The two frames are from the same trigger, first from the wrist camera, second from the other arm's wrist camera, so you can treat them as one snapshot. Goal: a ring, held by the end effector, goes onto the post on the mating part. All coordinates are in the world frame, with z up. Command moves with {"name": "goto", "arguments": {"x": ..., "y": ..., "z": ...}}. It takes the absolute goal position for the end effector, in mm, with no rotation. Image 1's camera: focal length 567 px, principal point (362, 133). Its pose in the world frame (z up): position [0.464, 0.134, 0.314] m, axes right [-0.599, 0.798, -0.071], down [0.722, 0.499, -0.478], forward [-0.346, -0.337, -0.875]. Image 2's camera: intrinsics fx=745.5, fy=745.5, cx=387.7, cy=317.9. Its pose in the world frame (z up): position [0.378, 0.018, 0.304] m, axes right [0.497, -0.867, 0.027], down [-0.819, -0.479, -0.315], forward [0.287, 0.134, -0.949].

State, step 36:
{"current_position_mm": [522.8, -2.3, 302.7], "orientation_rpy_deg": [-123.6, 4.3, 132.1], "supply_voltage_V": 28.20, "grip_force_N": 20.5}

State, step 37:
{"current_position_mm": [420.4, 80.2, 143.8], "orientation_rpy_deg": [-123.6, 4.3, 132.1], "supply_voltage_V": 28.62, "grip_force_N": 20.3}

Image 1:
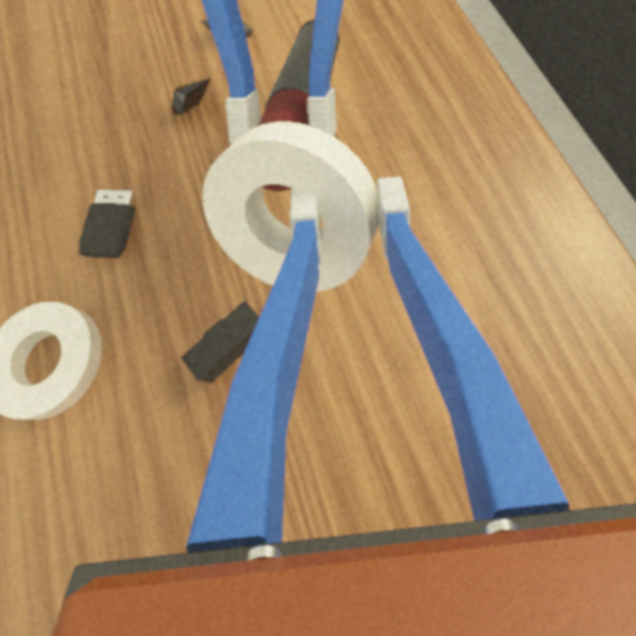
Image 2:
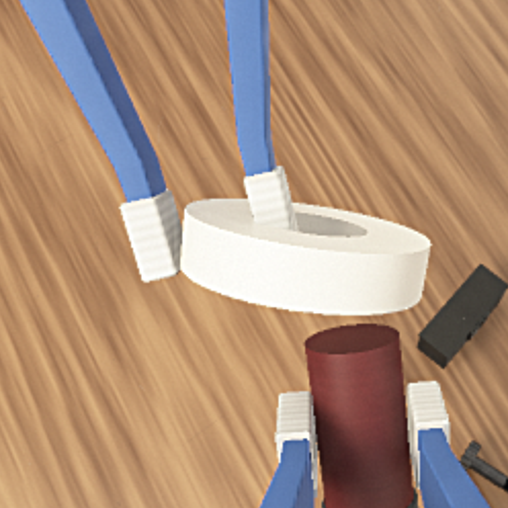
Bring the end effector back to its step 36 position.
{"name": "goto", "arguments": {"x": 522.8, "y": -2.3, "z": 302.7}}
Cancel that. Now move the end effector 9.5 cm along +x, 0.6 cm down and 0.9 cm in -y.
{"name": "goto", "arguments": {"x": 515.4, "y": 71.2, "z": 137.8}}
